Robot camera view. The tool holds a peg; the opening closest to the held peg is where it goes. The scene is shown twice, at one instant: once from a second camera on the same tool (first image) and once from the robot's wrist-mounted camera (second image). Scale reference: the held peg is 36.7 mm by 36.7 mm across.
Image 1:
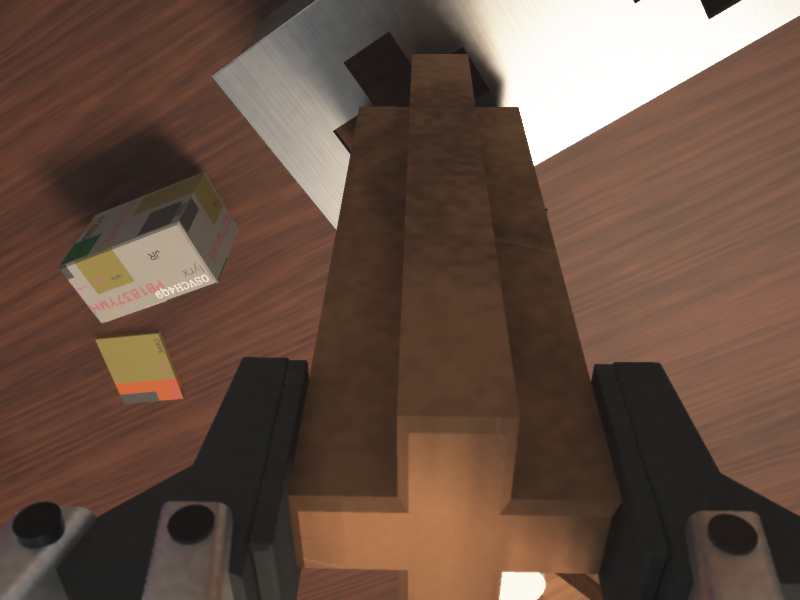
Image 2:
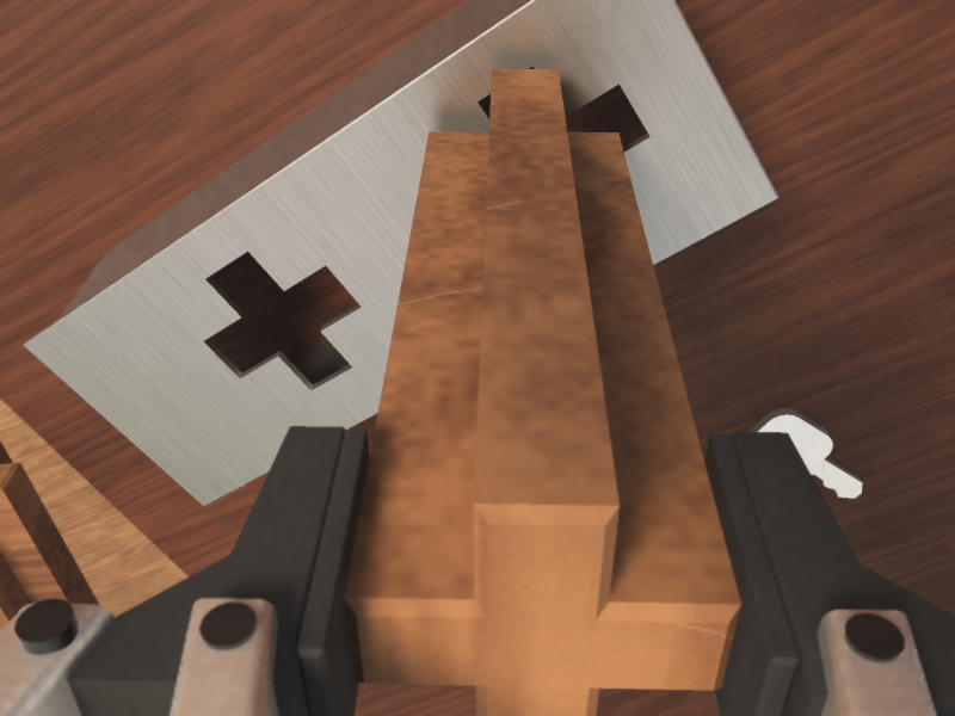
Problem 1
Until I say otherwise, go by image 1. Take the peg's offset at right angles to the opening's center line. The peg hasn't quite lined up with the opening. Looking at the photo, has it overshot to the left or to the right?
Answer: It has overshot to the right.
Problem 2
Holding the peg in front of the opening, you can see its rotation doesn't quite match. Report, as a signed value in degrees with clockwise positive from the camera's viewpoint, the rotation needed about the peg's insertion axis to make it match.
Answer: -34 degrees
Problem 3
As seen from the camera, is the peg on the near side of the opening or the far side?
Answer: far
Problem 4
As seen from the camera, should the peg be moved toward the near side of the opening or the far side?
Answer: near
